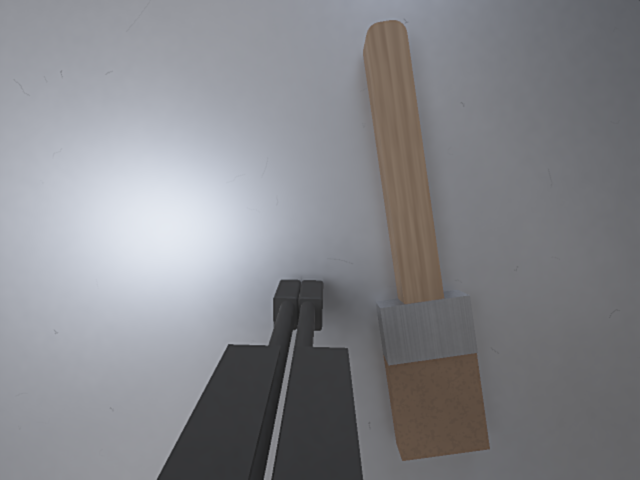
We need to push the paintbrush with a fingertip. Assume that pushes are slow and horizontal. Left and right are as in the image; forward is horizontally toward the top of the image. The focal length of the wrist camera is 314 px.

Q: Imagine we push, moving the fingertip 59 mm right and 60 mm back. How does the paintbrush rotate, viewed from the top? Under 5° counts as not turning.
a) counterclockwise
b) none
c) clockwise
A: a
